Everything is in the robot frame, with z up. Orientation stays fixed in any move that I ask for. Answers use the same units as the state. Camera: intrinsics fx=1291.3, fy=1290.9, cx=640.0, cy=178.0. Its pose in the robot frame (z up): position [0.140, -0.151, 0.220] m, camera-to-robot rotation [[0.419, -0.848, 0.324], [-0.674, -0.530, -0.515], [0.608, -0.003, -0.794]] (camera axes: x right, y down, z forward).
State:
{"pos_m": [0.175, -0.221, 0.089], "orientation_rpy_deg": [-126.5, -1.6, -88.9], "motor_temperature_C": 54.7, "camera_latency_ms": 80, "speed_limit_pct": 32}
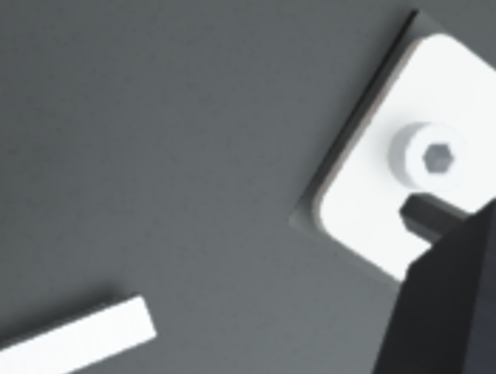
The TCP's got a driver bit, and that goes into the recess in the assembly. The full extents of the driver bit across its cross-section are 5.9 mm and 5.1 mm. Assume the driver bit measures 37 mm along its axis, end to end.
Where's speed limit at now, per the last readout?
32%
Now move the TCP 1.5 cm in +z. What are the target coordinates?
[0.175, -0.221, 0.104]
